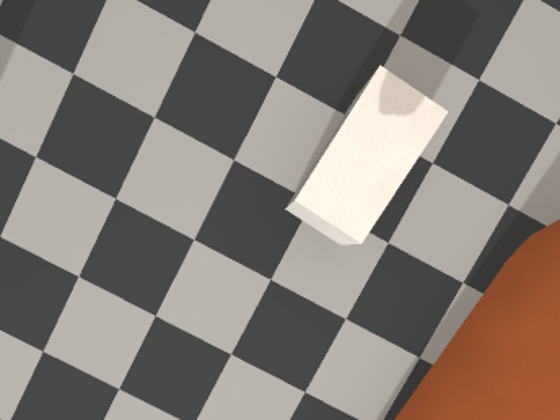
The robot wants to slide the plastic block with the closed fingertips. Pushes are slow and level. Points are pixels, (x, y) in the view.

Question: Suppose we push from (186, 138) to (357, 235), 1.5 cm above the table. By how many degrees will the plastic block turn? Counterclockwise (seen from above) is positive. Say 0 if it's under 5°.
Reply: 58
